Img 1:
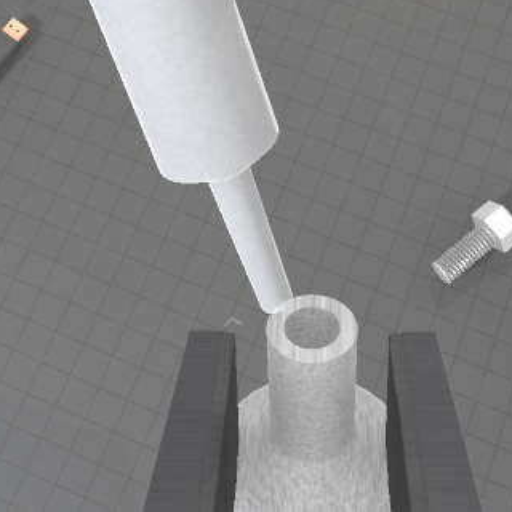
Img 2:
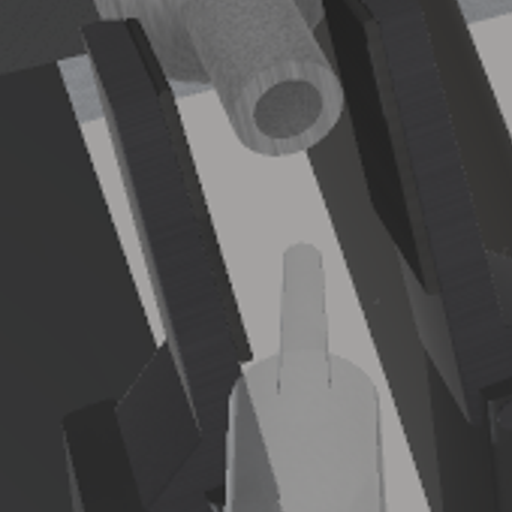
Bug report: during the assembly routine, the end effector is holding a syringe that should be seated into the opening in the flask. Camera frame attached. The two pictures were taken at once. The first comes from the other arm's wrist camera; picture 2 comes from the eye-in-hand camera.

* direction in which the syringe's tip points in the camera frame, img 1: [0.29, 0.87, 0.39]
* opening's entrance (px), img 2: (288, 109)
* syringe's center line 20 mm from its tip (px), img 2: (304, 387)
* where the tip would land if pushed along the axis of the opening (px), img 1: (279, 377)
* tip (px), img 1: (277, 302)
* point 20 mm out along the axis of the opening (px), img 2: (346, 222)
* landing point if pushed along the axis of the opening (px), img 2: (266, 180)
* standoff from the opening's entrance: 14 mm
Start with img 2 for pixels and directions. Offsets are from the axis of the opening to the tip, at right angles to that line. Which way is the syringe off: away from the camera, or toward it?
away
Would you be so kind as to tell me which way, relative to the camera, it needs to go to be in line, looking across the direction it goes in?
Toward the camera
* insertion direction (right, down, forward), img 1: [0.01, 0.85, 0.52]
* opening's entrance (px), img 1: (312, 327)
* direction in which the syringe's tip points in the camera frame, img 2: [-0.01, -0.53, 0.85]
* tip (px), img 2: (302, 258)
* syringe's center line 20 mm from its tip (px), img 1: (226, 167)
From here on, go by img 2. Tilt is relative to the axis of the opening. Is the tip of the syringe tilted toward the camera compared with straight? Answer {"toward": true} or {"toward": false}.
{"toward": false}
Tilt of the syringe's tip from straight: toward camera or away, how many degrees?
Away, 9°
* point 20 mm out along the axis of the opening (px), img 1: (311, 216)
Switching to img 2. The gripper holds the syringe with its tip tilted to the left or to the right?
The tip is tilted to the right.
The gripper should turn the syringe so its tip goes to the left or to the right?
So the tip goes to the left.
